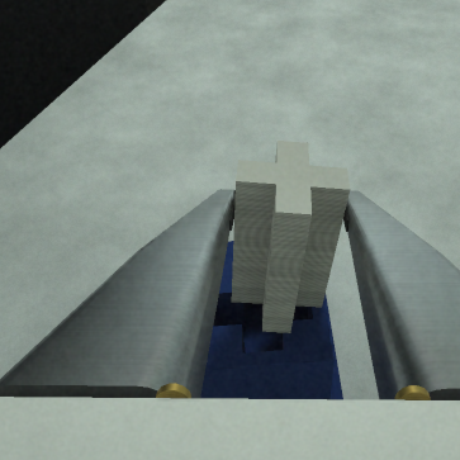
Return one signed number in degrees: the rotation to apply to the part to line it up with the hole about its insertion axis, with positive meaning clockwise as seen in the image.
-5
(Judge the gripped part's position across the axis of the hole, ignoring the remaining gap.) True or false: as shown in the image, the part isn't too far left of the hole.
True
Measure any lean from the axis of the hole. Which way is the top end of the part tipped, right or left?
It's tipped right.
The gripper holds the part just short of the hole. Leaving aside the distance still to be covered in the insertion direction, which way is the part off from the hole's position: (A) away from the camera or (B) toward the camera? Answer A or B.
A
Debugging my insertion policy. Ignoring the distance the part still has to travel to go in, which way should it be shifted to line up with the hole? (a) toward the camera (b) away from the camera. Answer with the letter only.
a
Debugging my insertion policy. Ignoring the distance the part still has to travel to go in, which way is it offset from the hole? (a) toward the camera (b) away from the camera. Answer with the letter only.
b
